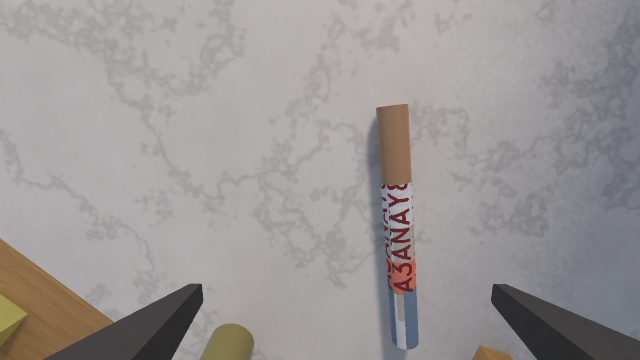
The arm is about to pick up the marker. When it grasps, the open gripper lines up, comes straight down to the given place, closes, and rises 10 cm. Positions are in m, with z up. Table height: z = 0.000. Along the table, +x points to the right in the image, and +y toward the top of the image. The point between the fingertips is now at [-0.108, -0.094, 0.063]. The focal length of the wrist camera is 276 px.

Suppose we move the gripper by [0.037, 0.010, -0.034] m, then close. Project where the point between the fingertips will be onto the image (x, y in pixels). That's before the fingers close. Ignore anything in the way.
[417, 231]

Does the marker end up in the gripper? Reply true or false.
false
